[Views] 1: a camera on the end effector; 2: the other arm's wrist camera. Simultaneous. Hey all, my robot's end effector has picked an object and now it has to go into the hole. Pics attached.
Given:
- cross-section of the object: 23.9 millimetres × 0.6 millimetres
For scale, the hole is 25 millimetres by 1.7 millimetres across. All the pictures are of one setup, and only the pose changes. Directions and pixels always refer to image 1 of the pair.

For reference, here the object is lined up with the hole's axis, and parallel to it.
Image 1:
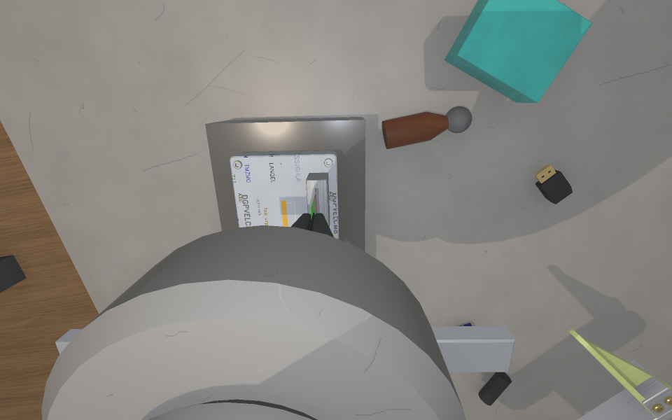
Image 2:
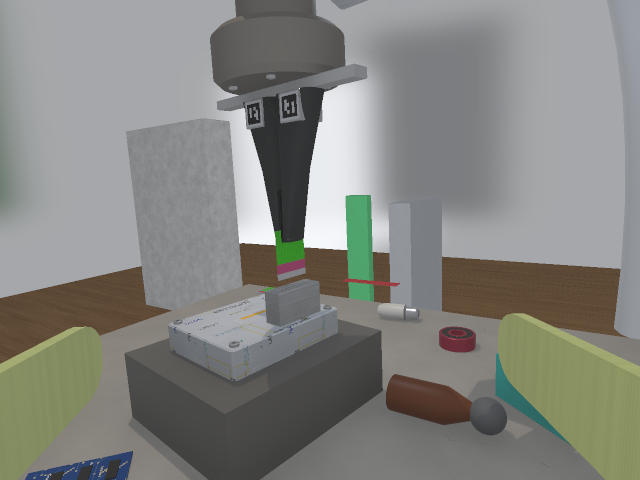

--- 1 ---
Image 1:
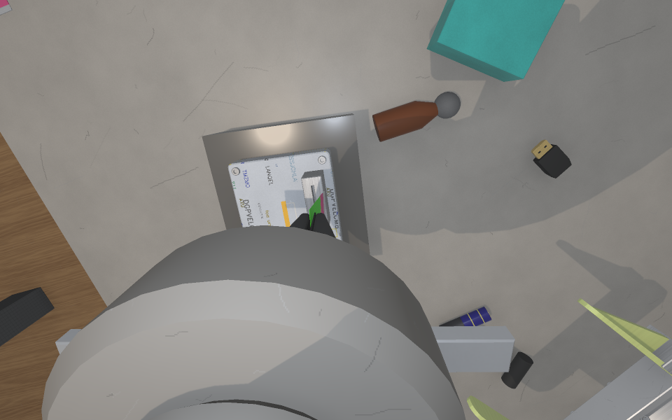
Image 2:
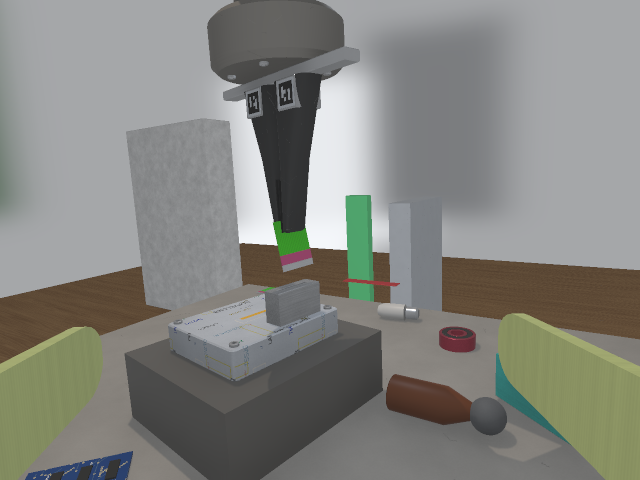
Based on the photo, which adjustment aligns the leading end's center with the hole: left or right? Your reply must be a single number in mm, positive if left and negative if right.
6.7

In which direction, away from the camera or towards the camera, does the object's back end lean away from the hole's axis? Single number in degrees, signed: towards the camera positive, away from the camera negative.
-5

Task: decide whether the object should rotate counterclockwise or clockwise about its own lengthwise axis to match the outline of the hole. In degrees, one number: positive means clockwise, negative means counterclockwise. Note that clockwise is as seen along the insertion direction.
-6

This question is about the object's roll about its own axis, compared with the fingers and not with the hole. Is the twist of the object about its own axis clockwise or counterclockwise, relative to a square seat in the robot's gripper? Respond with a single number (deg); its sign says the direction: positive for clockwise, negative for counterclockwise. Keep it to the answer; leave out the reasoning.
0
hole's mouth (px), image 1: (315, 204)

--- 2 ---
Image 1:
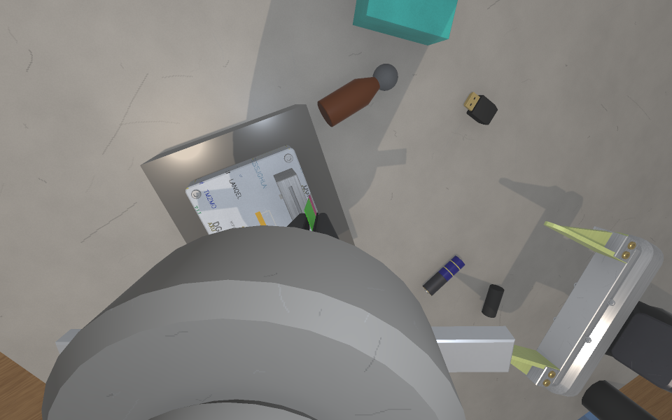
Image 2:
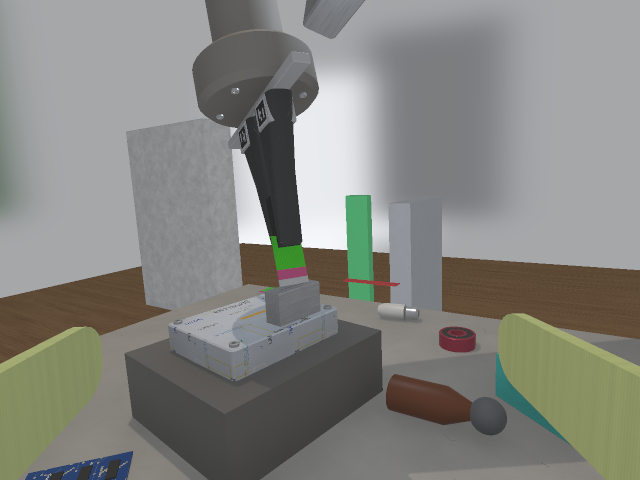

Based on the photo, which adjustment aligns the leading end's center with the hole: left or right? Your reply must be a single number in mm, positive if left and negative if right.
11.1

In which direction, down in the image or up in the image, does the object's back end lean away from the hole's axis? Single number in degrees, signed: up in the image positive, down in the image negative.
0

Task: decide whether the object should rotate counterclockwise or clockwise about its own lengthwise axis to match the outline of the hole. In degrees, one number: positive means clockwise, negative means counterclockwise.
0

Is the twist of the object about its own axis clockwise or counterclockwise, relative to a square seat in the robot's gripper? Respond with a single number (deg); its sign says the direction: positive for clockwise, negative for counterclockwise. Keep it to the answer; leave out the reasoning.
-17
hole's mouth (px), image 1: (297, 205)

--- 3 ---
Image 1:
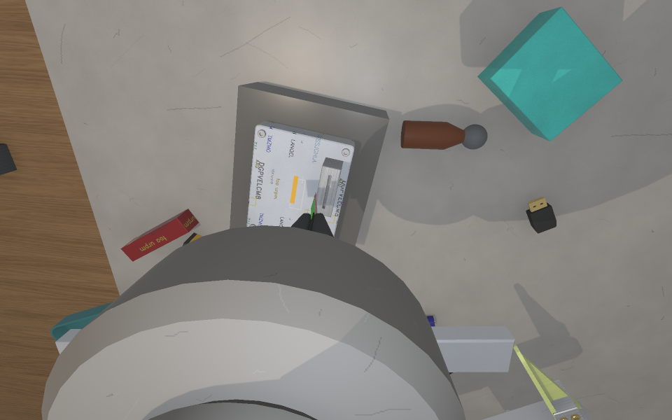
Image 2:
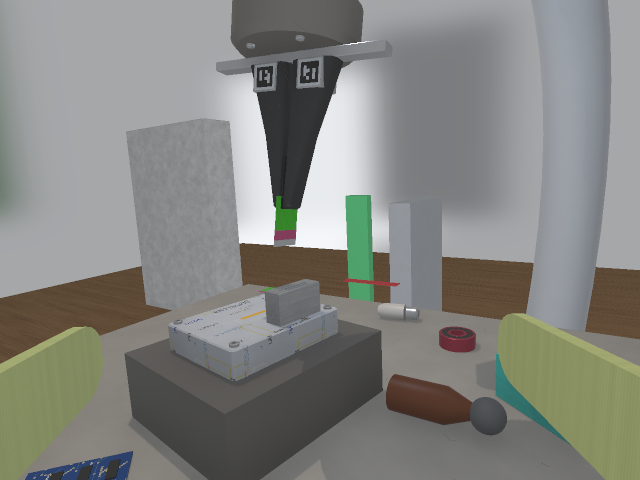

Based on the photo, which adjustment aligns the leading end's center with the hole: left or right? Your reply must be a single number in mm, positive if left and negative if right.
-2.4

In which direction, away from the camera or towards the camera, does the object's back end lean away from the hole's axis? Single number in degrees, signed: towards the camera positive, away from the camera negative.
7

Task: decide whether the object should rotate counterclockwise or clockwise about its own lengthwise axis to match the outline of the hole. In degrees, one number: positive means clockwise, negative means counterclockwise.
13

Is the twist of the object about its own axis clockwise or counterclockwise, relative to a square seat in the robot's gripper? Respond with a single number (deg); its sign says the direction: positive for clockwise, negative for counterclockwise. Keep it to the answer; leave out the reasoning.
0
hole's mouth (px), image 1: (326, 192)

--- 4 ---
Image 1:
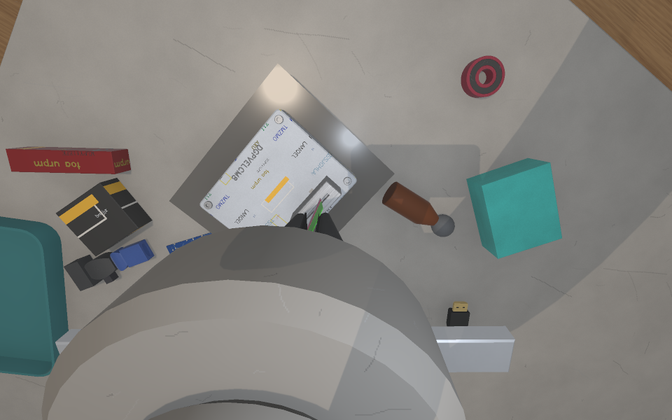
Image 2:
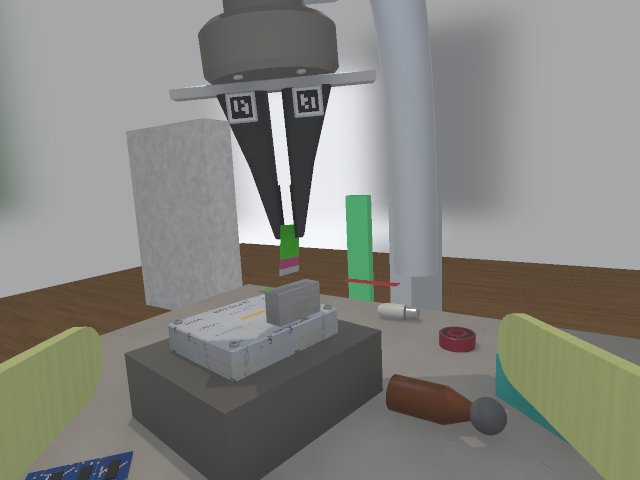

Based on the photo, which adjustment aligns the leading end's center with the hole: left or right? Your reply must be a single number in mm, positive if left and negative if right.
-1.0

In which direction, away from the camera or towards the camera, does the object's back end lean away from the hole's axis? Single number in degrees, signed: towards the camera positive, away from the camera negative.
5

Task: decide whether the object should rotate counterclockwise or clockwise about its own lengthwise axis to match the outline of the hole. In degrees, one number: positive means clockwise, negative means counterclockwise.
18

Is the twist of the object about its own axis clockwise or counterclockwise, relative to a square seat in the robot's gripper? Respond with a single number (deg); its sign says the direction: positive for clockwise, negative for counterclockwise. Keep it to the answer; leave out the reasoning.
26
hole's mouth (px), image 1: (315, 208)

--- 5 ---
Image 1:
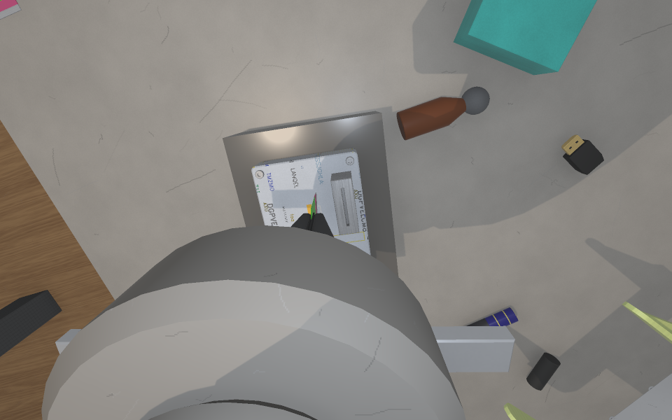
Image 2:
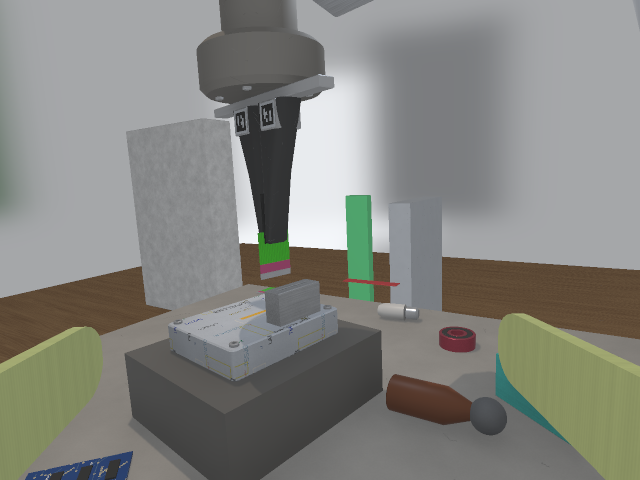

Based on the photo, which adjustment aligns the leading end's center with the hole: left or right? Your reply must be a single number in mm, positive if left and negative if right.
-17.3

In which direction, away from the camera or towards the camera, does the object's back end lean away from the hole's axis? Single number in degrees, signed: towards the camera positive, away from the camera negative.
0

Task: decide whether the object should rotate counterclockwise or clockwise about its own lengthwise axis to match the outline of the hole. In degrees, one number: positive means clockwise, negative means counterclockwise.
-7

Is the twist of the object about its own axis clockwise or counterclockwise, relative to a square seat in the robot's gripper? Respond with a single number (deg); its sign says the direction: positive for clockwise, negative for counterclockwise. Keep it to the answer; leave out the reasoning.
0
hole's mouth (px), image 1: (345, 207)
